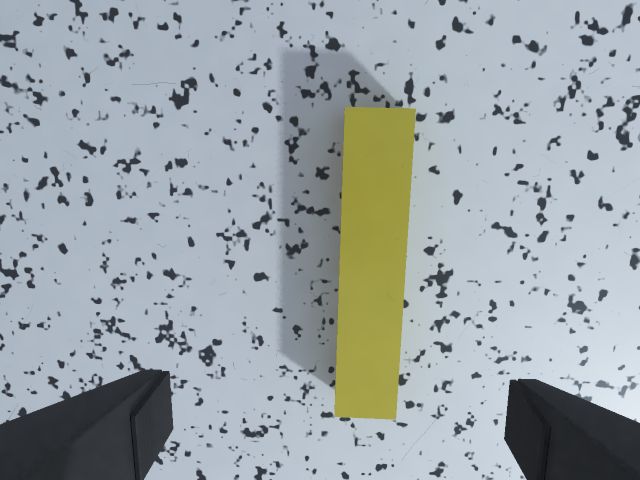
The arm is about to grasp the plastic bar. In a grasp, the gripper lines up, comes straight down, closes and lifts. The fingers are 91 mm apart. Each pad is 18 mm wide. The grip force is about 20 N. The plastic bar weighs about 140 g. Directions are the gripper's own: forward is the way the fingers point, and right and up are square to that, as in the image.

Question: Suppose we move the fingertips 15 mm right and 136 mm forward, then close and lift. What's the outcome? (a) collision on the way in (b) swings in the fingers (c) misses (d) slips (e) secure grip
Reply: e

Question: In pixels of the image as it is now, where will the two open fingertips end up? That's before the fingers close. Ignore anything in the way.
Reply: (284, 268) and (447, 271)

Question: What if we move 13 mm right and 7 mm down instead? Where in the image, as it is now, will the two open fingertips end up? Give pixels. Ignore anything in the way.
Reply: (218, 423) and (551, 433)

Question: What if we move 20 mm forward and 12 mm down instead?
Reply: (196, 400) and (480, 408)

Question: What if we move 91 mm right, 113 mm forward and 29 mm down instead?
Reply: (424, 336) and (603, 340)

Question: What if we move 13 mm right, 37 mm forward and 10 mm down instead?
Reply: (246, 370) and (505, 377)

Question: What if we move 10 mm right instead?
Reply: (209, 400) and (545, 410)

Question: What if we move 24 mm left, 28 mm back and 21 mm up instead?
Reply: (6, 377) and (441, 389)

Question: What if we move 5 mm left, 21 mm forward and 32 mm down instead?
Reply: (185, 452) and (461, 461)
